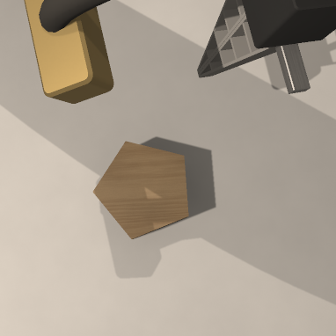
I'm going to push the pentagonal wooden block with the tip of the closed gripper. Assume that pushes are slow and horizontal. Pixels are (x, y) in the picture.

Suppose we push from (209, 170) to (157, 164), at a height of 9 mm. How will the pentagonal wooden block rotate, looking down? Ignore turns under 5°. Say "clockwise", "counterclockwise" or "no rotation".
counterclockwise
